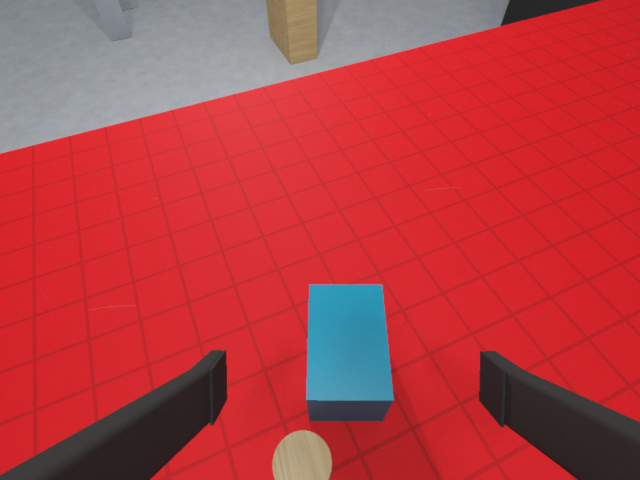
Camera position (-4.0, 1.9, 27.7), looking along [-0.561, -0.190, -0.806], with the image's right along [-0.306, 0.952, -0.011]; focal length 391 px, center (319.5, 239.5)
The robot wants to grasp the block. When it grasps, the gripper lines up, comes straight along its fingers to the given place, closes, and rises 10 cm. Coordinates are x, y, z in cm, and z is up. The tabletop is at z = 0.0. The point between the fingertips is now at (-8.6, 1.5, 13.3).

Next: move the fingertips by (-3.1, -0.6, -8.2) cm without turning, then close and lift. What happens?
It's held firmly, and lifts cleanly.

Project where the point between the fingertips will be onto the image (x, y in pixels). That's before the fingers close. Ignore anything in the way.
(347, 365)

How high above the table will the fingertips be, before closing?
5.1 cm
